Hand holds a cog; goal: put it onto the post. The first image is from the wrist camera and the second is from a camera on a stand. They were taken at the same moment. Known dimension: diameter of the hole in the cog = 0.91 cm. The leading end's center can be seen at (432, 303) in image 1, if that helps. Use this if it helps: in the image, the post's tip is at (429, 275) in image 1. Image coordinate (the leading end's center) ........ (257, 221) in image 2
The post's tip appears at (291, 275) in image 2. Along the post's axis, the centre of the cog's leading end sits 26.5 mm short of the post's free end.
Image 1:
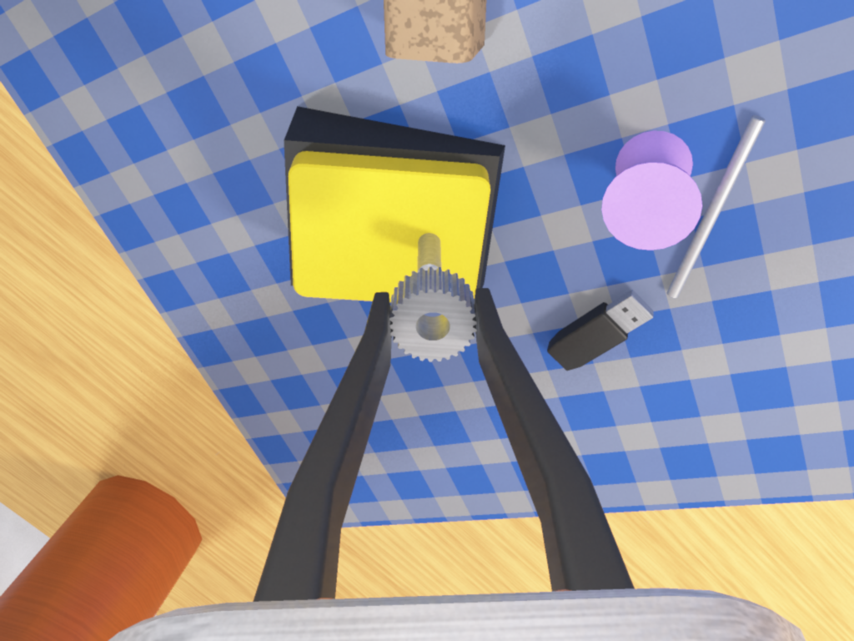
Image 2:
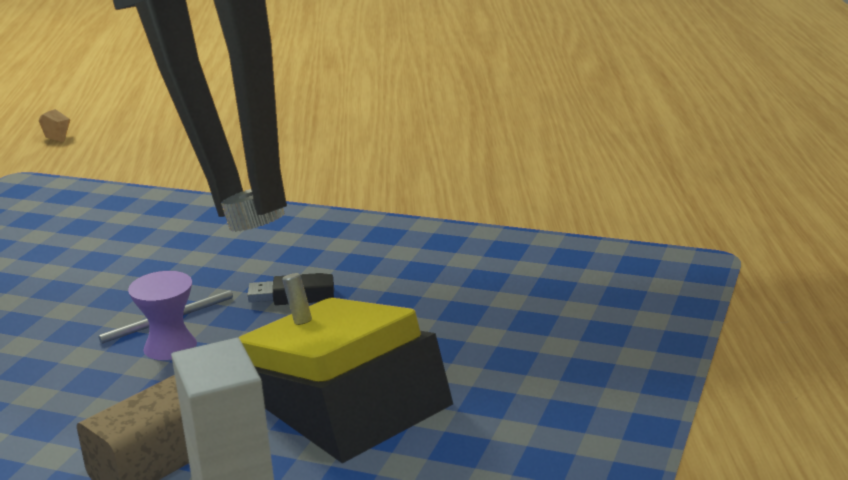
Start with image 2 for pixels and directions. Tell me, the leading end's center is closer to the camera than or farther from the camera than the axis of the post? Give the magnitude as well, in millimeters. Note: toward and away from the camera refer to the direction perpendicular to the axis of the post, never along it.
closer, 4 mm
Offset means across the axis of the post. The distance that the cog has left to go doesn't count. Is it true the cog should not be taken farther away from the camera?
No
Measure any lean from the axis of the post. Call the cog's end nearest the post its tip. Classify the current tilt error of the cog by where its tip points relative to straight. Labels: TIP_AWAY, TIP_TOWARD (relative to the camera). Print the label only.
TIP_AWAY
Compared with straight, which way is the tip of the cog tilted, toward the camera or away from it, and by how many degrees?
Away from the camera, 1.7°
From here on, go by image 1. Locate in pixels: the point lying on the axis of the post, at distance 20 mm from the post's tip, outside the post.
(429, 313)
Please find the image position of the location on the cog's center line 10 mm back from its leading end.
(432, 323)
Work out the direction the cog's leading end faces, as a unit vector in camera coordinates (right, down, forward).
[0.00, -0.56, 0.83]
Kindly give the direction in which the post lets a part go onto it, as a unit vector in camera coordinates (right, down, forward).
[0.00, -0.60, 0.80]
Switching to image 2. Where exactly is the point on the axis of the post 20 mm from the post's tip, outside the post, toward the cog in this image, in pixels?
(278, 230)
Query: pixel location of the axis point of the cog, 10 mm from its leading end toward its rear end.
(249, 198)
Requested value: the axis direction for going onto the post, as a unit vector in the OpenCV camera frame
[0.23, 0.95, 0.22]
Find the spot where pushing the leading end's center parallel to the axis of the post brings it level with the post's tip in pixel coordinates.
(274, 282)
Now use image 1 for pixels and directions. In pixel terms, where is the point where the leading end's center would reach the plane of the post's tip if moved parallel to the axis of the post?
(432, 253)
